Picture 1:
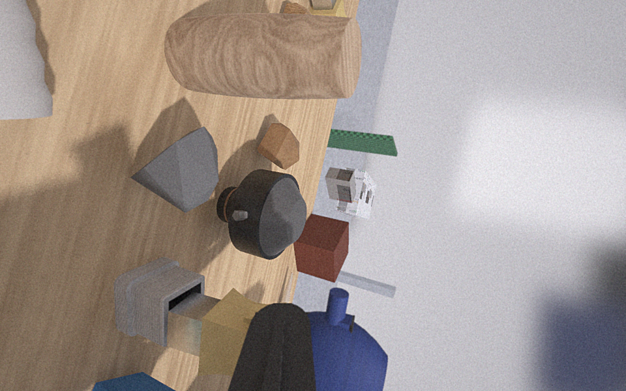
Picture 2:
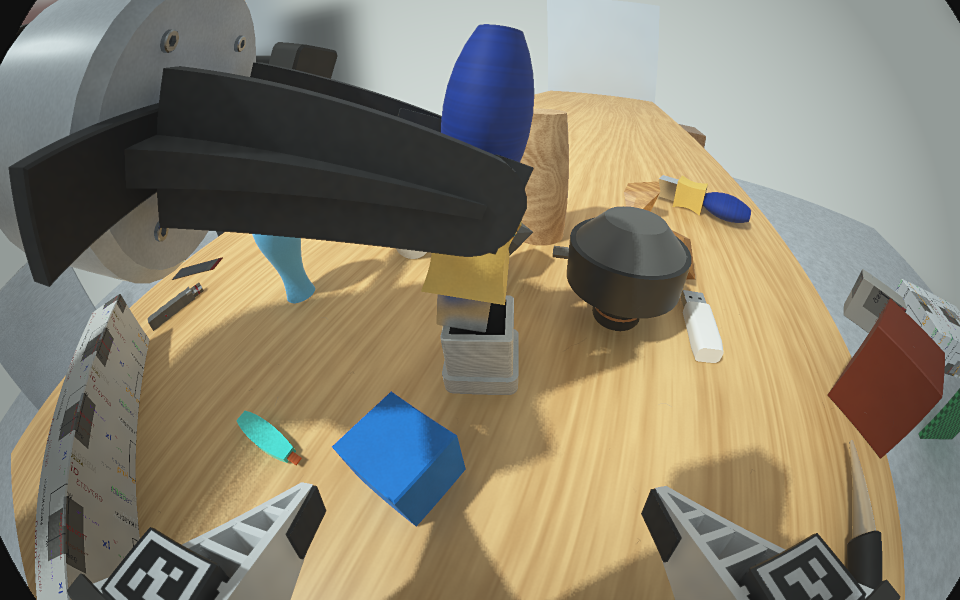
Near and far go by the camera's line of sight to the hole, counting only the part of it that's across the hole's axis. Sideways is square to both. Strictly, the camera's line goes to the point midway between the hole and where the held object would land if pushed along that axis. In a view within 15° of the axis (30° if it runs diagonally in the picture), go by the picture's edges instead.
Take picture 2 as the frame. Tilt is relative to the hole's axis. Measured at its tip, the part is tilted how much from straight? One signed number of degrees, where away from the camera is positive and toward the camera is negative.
+4°
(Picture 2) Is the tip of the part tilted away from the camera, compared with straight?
Yes
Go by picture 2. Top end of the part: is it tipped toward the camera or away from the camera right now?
toward
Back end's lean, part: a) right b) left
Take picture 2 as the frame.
a
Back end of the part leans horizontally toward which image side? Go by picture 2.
Right
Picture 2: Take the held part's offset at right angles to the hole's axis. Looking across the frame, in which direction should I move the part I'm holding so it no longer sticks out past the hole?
To the right.
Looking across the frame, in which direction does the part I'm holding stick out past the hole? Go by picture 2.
To the left.
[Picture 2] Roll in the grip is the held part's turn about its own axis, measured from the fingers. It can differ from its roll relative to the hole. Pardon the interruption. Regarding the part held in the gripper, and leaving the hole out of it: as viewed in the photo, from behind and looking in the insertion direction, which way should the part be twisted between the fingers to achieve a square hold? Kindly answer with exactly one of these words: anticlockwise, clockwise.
anticlockwise
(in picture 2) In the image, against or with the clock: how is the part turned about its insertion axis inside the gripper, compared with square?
with the clock
